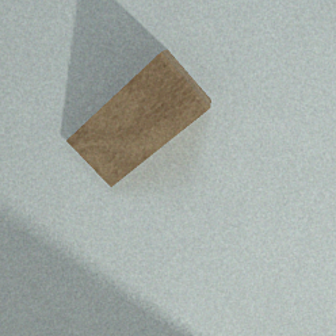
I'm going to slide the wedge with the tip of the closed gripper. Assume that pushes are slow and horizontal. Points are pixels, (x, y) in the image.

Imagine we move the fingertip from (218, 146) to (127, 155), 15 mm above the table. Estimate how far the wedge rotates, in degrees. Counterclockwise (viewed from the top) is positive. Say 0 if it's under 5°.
-15
